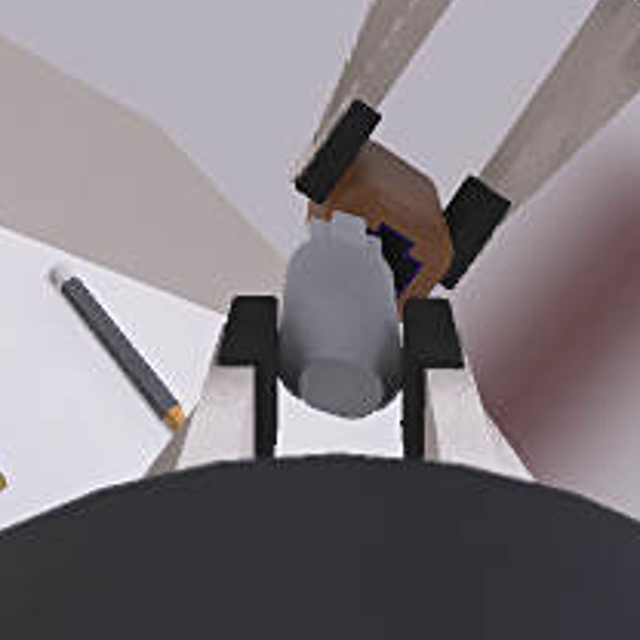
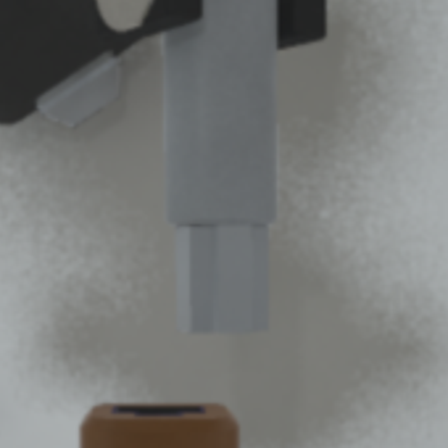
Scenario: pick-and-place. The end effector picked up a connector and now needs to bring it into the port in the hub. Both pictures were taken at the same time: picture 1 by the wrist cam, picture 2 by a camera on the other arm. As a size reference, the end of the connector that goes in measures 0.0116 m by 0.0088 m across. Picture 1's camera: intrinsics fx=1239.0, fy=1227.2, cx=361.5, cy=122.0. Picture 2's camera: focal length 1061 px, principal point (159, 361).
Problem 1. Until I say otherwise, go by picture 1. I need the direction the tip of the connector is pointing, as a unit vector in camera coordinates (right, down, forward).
[-0.02, -0.23, 0.97]

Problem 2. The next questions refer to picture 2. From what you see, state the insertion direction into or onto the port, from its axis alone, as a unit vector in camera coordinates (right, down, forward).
[0.00, 1.00, 0.09]

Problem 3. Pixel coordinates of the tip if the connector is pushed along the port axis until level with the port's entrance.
(222, 411)

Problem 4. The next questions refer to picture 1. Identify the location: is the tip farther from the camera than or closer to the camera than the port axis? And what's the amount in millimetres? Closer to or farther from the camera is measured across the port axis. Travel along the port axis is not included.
7.1 mm closer

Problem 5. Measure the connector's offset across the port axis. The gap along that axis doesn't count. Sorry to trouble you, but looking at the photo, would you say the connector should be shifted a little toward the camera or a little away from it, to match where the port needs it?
away

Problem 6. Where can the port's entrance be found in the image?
(376, 262)

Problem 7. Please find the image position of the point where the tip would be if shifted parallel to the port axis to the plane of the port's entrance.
(339, 223)

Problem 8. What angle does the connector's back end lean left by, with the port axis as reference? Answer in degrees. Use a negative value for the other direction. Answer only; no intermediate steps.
-1

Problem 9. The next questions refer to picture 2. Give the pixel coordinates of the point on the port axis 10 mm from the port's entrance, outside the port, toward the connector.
(158, 341)

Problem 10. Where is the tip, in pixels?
(222, 331)

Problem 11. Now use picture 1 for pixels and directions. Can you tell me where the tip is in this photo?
(338, 245)

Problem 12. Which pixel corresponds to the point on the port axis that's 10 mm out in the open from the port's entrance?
(378, 282)

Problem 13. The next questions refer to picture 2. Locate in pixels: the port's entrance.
(158, 409)

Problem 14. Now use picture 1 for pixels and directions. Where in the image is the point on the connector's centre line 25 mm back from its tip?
(339, 303)

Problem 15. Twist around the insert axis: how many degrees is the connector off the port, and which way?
16°, counterclockwise

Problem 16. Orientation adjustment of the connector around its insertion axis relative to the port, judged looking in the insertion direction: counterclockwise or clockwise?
clockwise

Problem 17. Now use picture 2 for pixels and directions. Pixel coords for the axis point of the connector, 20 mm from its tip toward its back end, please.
(221, 189)

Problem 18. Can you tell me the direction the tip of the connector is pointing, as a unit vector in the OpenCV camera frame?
[0.01, 1.00, 0.09]

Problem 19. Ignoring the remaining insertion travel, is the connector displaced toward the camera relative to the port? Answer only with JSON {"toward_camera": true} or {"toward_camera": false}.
{"toward_camera": true}

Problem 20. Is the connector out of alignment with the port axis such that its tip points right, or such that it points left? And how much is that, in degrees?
1° right
